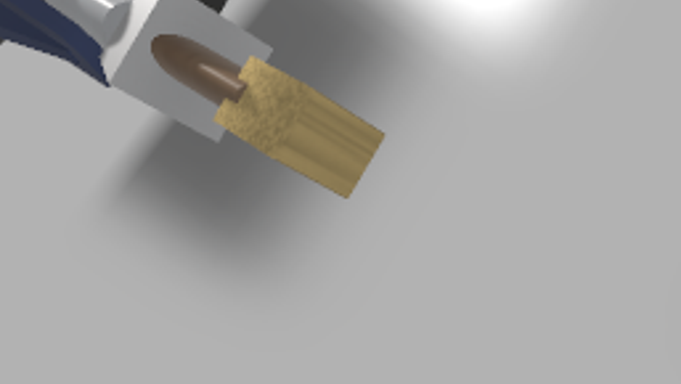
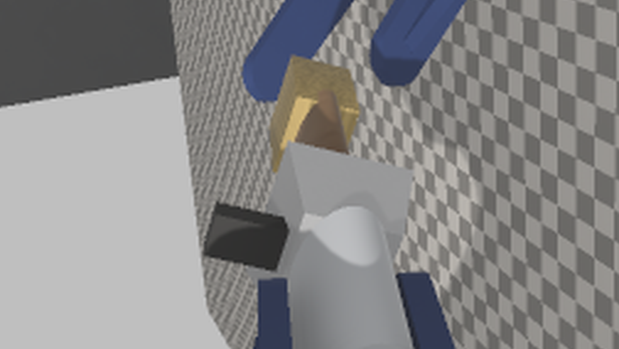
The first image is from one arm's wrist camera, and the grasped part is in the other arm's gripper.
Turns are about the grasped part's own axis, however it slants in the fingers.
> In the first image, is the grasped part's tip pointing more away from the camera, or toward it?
toward
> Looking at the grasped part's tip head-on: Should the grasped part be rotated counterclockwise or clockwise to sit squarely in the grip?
clockwise
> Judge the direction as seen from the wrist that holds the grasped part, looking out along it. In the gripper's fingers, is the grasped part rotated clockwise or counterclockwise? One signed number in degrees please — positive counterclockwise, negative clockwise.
-18
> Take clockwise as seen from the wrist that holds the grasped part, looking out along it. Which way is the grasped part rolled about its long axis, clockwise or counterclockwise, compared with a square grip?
clockwise
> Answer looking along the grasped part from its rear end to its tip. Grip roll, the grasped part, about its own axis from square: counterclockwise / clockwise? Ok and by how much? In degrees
18° clockwise
